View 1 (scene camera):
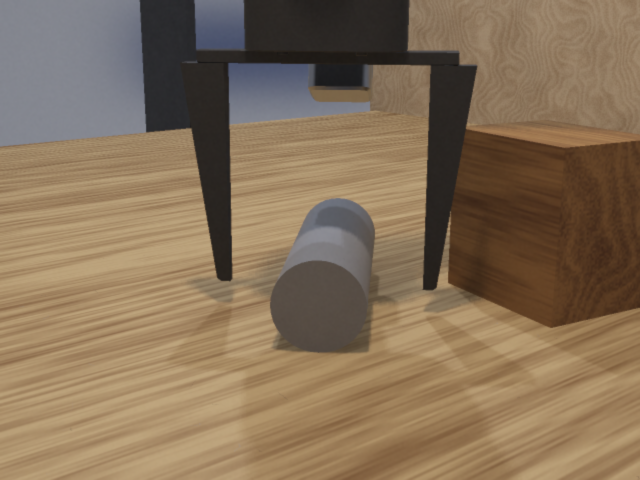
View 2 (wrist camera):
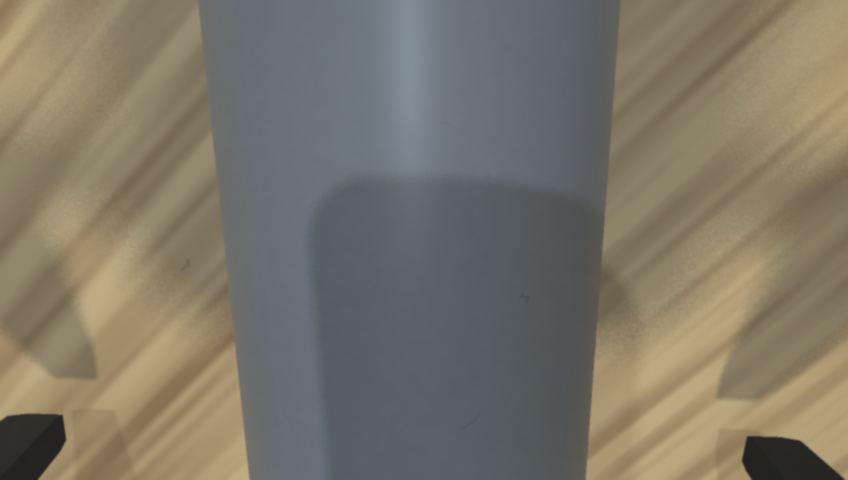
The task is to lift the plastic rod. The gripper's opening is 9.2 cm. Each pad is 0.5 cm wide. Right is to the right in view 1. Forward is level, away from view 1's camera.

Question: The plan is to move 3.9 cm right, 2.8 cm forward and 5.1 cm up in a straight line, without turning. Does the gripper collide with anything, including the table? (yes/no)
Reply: yes
